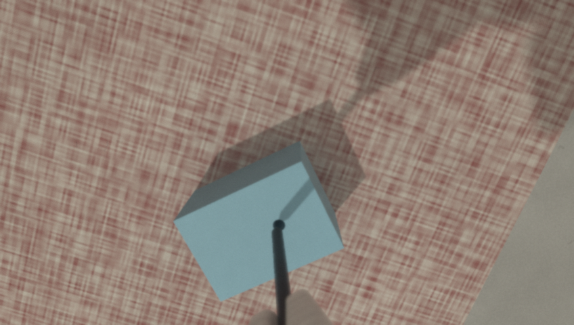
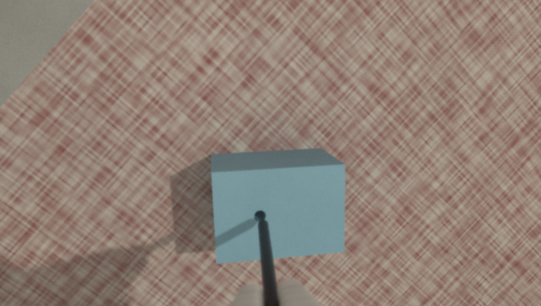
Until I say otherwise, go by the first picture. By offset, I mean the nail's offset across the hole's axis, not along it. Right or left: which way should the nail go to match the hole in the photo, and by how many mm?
Right, 0.7 mm
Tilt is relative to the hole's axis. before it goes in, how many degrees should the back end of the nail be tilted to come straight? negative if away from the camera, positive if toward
-3°
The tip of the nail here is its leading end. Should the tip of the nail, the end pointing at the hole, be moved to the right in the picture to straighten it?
Yes
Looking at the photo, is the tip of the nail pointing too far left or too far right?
It's pointing too far left.
